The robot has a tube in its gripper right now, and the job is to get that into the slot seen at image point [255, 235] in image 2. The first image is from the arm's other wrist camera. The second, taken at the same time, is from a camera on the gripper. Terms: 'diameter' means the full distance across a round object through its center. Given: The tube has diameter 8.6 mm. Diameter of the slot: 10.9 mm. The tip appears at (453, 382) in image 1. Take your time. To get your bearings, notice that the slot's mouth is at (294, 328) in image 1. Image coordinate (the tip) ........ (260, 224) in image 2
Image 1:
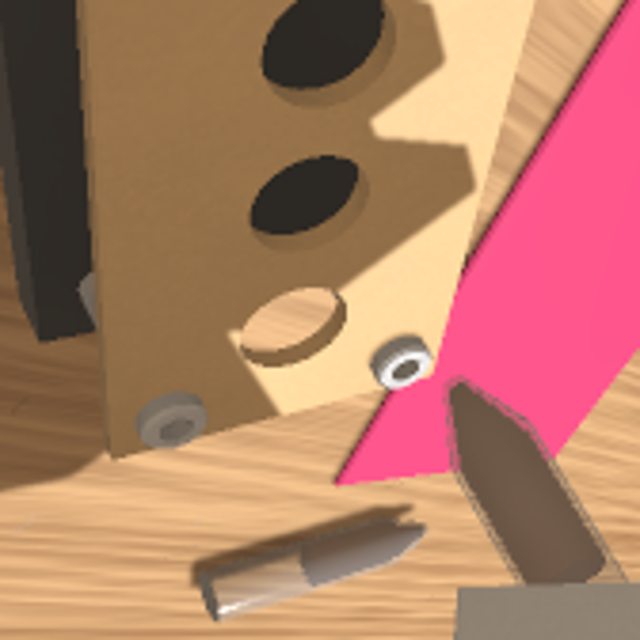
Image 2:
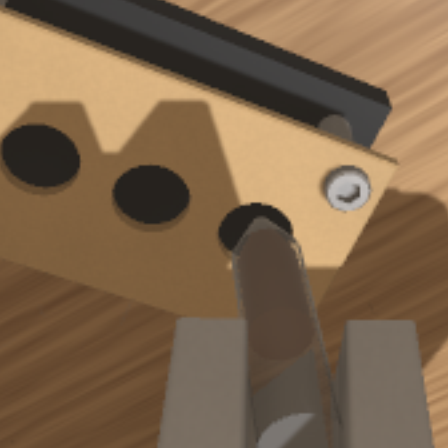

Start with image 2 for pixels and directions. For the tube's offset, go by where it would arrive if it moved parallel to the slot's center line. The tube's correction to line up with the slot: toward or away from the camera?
Away

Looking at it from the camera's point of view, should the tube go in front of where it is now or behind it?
behind

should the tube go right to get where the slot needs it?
no

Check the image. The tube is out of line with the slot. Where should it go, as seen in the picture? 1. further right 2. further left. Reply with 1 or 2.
2

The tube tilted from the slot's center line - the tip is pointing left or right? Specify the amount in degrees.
Left, 3°

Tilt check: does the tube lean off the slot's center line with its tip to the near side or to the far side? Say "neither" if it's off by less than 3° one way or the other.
neither
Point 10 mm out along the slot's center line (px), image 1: (339, 405)
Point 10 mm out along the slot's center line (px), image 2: (258, 275)
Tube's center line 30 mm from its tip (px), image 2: (290, 381)
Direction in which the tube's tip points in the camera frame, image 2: [-0.13, -0.55, 0.83]
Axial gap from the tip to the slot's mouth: 13.5 mm
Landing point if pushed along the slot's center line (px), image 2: (256, 173)
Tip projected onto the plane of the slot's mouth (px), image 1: (389, 281)
